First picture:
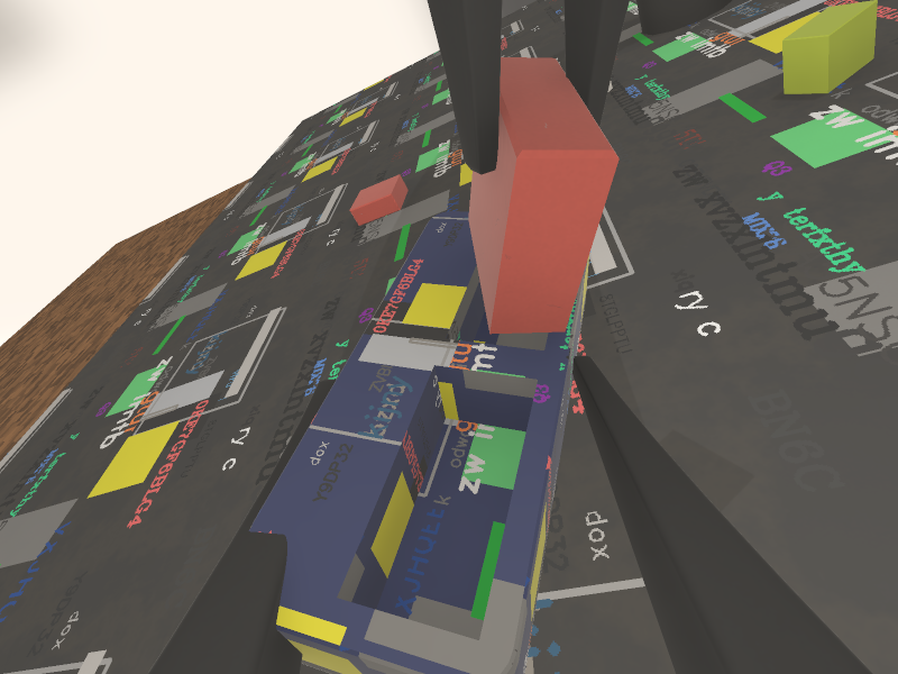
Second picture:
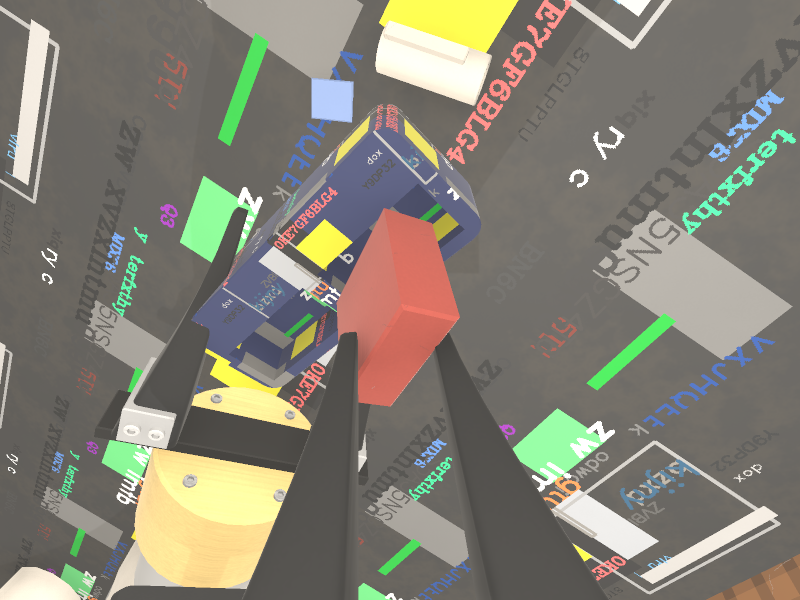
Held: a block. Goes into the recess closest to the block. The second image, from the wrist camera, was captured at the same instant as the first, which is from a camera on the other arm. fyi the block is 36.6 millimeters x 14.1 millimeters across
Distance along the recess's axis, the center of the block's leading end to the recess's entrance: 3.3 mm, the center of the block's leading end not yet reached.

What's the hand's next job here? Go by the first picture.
Swing the block's tail end 10° to the left and 2° further from the camera, pivoting on its leading end. Turn it 21° clockwise, as seen from its tail end. Shift the block 2.5 mm further from the camera. Then guide it straight in.
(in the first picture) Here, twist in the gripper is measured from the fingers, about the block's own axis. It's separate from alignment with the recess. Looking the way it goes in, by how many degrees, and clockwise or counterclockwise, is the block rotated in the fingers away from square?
It's rotated 28° clockwise away from square.
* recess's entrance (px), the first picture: (515, 277)
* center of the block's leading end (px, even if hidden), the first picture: (510, 272)
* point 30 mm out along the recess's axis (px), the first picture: (509, 141)
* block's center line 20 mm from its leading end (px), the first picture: (525, 186)
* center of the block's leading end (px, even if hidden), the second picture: (380, 263)
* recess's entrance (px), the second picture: (388, 252)
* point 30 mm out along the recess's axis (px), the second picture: (386, 320)
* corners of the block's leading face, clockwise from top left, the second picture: (385, 209), (427, 222), (377, 308), (339, 299)
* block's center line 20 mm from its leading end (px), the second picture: (388, 315)
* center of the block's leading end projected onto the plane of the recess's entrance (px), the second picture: (381, 257)
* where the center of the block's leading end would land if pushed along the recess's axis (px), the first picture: (511, 284)
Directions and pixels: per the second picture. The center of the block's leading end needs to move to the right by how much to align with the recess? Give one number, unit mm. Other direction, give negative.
+2.0
